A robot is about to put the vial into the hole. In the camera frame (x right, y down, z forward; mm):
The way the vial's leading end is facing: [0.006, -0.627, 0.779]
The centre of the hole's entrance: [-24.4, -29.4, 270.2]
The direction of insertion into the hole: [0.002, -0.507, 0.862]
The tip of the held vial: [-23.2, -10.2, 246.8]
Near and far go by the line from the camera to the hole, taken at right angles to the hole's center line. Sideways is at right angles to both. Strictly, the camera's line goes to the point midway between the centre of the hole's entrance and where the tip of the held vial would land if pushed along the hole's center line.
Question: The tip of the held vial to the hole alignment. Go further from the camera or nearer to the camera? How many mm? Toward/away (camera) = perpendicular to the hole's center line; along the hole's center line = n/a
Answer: Nearer, 4.3 mm
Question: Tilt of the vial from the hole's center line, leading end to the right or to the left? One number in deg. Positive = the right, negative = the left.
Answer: -2
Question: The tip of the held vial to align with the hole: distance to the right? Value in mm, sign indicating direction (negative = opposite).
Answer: -2.2
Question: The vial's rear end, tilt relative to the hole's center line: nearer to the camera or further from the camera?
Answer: Further
